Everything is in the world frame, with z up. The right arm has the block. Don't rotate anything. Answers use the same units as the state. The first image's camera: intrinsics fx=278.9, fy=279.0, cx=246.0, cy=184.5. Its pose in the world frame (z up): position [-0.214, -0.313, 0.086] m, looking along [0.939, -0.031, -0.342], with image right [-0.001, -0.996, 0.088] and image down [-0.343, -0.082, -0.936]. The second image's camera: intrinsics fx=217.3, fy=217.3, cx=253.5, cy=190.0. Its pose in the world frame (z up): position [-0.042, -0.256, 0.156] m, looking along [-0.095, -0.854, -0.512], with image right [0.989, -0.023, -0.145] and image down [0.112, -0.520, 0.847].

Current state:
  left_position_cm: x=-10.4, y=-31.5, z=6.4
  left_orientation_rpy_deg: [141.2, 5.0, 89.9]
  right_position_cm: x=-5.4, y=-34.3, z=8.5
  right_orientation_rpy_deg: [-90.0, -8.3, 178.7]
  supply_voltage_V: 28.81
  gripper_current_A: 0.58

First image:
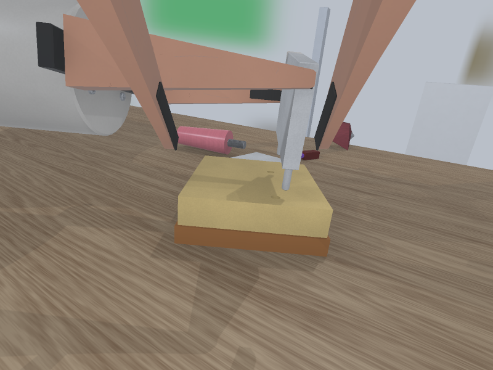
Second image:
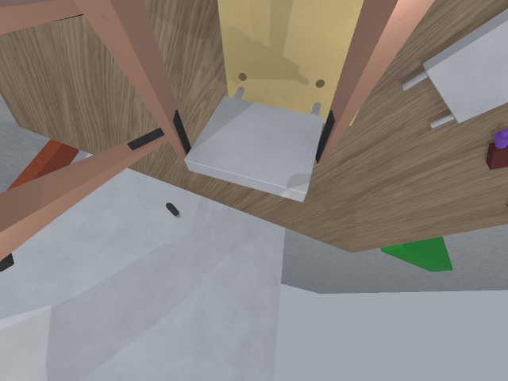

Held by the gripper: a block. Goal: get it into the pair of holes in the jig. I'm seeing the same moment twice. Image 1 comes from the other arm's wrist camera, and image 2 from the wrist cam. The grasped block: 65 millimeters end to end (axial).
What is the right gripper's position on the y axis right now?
-34.3
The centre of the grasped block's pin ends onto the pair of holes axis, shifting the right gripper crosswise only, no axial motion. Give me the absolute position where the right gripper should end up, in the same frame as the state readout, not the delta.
x=-5.4, y=-33.8, z=8.5
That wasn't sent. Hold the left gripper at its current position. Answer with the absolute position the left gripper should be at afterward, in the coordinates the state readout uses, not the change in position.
x=-10.4, y=-31.5, z=6.4
